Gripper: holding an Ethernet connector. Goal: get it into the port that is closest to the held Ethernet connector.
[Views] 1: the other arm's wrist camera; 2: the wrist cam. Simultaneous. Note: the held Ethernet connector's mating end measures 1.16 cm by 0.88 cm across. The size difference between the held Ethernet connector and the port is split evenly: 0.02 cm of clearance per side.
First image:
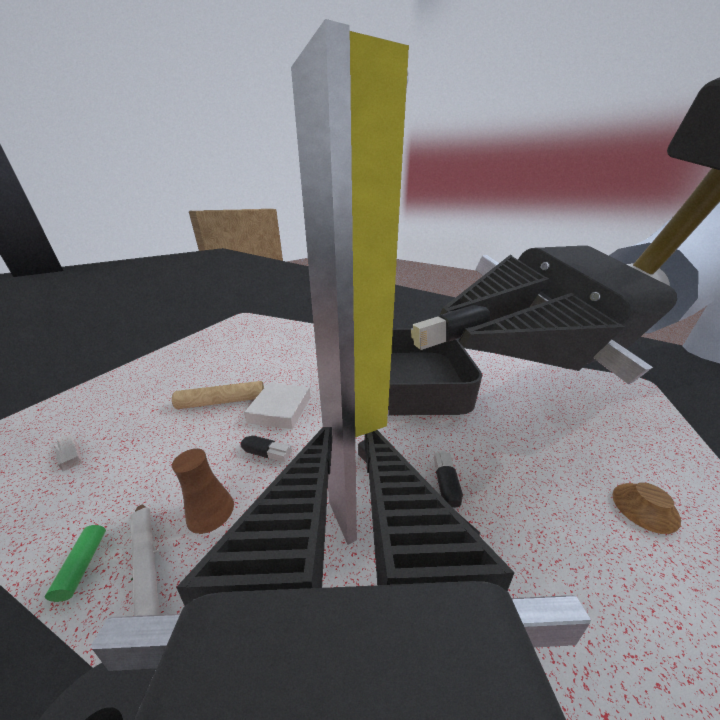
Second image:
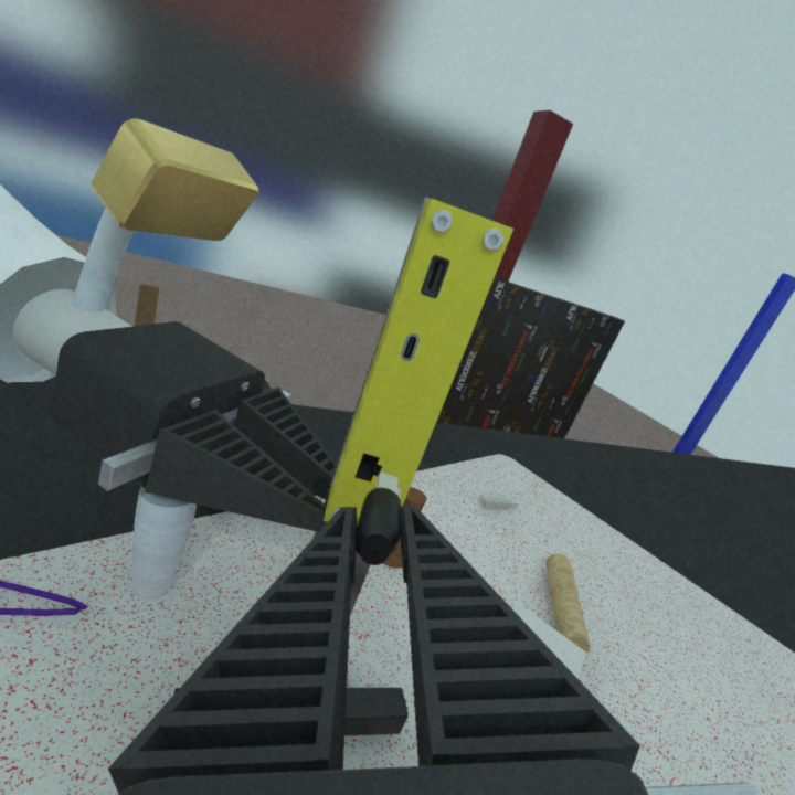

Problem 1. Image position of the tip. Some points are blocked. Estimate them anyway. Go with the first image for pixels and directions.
[416, 337]

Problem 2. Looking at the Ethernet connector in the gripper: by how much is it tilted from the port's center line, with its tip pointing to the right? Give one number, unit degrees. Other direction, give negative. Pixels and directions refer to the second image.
3

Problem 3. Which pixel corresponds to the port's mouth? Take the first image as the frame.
[379, 364]

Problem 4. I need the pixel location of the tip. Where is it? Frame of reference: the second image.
[383, 489]

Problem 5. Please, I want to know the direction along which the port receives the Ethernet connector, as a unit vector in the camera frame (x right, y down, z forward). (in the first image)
[-0.90, 0.22, -0.39]

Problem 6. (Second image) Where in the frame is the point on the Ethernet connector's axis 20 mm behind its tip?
[380, 514]

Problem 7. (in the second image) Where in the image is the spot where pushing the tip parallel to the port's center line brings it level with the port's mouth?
[383, 456]

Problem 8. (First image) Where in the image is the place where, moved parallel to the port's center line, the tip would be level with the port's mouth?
[374, 346]

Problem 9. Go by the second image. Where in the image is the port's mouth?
[367, 467]

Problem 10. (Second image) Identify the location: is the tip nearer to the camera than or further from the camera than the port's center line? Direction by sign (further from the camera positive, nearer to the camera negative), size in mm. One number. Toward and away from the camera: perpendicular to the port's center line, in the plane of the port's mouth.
-5.3

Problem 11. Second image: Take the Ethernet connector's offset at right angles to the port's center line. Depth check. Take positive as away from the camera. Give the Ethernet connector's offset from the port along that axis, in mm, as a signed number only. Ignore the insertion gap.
-5.3

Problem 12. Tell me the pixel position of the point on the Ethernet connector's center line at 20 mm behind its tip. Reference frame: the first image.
[450, 326]

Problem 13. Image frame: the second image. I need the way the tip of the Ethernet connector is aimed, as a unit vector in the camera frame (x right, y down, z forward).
[0.02, -0.20, 0.98]

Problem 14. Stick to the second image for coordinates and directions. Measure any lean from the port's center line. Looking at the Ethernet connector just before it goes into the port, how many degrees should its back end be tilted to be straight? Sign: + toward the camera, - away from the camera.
-10°

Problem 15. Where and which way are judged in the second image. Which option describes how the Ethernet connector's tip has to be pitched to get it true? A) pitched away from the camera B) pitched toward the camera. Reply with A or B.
B

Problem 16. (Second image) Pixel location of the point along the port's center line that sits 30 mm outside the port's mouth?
[364, 512]

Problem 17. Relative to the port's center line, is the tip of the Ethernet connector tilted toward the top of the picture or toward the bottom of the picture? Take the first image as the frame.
down
